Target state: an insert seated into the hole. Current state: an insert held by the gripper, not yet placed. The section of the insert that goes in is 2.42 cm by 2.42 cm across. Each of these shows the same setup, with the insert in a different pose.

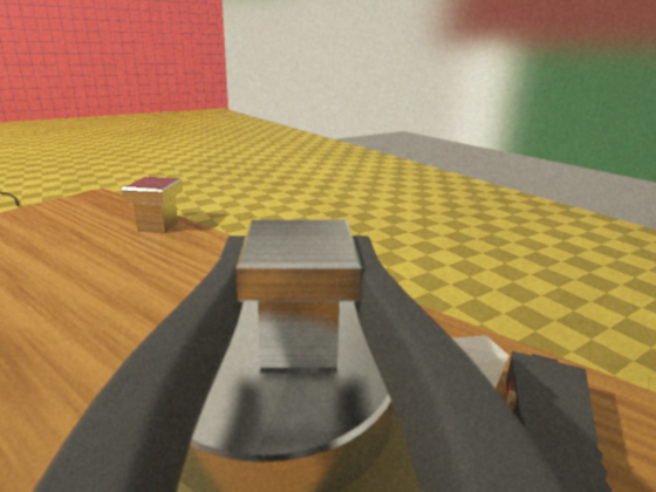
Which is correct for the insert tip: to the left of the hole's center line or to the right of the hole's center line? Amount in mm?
0.0 mm

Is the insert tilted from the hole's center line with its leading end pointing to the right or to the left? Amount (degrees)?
0.0°

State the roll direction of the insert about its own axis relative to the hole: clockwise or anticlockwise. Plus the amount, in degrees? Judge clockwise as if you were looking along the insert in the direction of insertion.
0.0°

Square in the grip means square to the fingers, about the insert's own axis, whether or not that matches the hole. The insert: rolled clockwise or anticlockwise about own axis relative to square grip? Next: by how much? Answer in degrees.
0.0°

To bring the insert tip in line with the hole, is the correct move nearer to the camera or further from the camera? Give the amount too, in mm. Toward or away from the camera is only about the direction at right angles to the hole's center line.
0.0 mm
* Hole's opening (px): (298, 347)

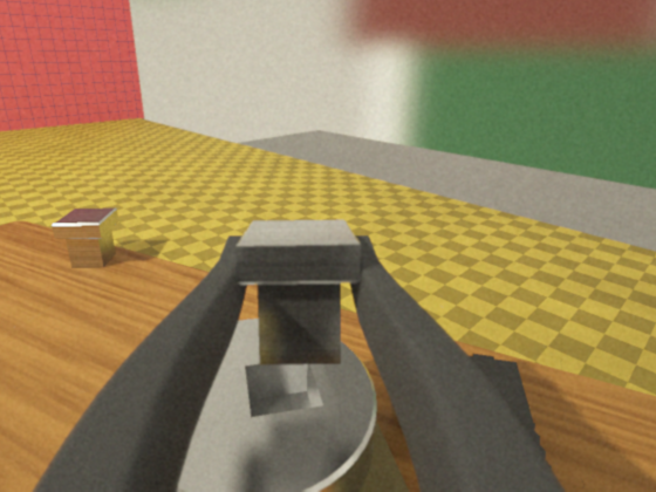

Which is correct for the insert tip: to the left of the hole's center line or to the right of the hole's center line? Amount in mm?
6.4 mm right

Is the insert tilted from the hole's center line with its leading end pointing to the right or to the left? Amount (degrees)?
0.5° right

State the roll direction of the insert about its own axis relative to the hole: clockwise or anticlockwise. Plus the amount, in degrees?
11.6° clockwise

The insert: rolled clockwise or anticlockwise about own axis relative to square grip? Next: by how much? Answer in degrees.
0.1° clockwise

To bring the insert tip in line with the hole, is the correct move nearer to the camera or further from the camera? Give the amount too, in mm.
7.7 mm further
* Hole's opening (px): (281, 384)

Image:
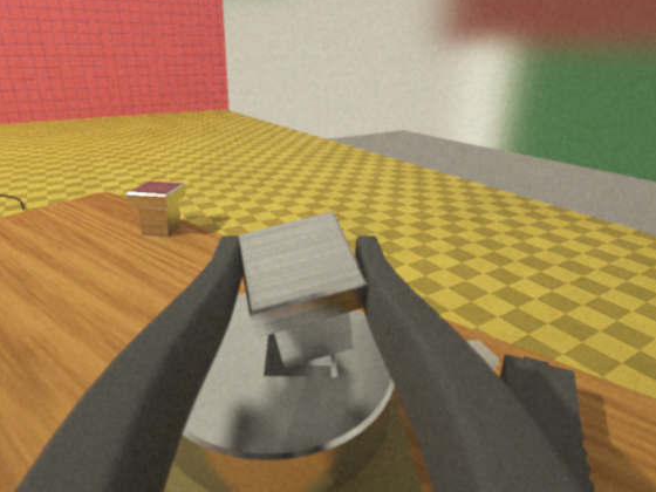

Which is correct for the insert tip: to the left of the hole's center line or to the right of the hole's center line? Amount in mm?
3.7 mm right

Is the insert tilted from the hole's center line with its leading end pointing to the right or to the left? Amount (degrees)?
7.4° right

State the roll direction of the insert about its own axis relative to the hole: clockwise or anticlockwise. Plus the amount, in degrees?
11.7° anticlockwise

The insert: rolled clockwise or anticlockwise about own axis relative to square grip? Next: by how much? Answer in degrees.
13.0° anticlockwise

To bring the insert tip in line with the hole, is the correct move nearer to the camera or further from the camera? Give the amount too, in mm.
3.8 mm nearer
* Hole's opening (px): (300, 351)

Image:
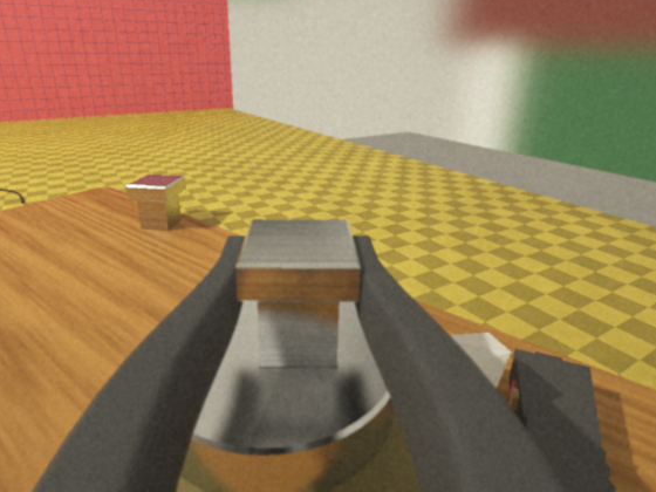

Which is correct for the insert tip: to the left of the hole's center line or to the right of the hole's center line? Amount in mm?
0.0 mm

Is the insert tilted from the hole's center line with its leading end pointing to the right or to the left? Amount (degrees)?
0.0°

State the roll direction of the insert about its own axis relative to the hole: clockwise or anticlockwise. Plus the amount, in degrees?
0.0°

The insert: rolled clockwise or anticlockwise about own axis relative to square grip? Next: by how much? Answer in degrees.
0.7° clockwise

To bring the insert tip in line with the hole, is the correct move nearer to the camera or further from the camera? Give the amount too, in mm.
0.1 mm further
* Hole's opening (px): (298, 342)

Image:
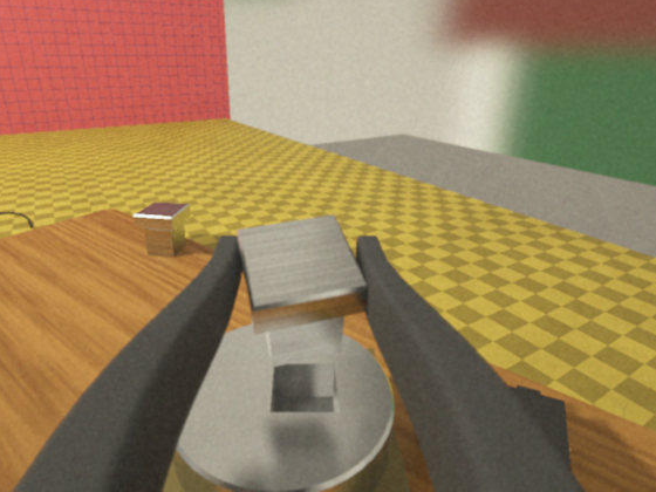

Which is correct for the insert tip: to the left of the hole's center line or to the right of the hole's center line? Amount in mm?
2.2 mm left

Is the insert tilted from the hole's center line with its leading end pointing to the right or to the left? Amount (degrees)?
0.0°

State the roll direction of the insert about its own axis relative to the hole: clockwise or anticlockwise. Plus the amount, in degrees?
13.4° anticlockwise

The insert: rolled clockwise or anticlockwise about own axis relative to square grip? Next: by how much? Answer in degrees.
13.5° anticlockwise

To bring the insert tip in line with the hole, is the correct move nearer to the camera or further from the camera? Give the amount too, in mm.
0.8 mm nearer
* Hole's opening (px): (304, 386)

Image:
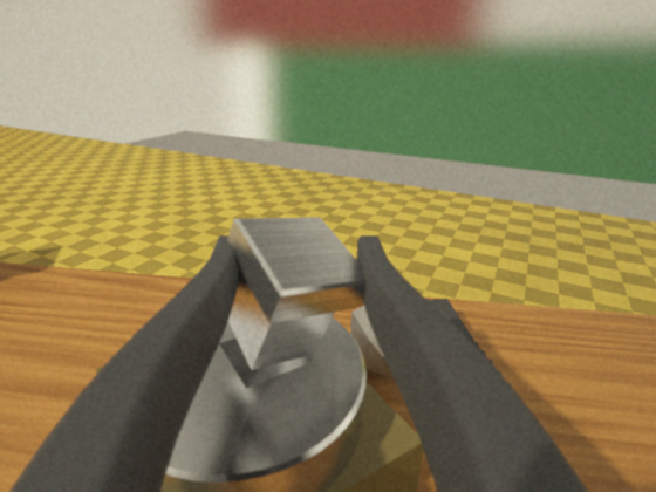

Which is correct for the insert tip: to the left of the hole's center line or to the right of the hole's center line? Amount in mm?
1.6 mm right

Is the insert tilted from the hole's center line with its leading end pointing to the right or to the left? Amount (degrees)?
17.7° left

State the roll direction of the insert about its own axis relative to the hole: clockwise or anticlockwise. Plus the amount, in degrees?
1.1° anticlockwise

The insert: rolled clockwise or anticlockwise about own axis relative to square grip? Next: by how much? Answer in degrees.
29.4° anticlockwise

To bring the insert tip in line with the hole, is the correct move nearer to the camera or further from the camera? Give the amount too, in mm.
2.0 mm nearer
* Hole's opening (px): (264, 352)

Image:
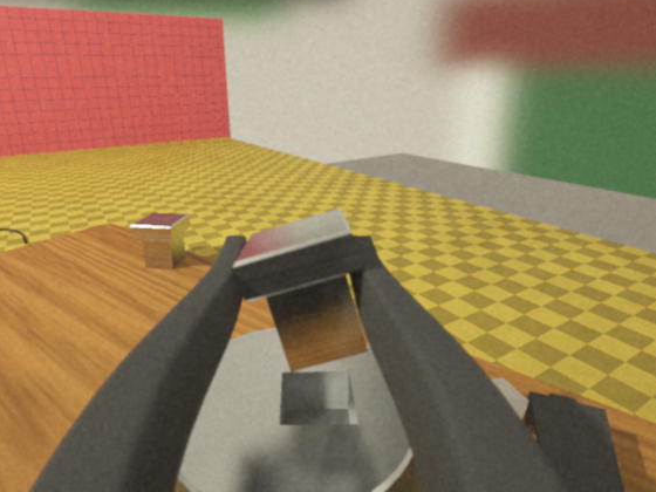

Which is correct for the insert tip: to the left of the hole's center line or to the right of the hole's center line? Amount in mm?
3.6 mm right

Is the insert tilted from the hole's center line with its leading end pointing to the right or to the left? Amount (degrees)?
16.1° right

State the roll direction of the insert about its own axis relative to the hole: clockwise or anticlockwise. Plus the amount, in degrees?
0.3° clockwise

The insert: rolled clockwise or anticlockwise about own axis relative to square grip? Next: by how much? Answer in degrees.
1.2° clockwise

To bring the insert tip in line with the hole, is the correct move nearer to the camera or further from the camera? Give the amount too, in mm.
0.8 mm nearer
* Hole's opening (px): (316, 395)
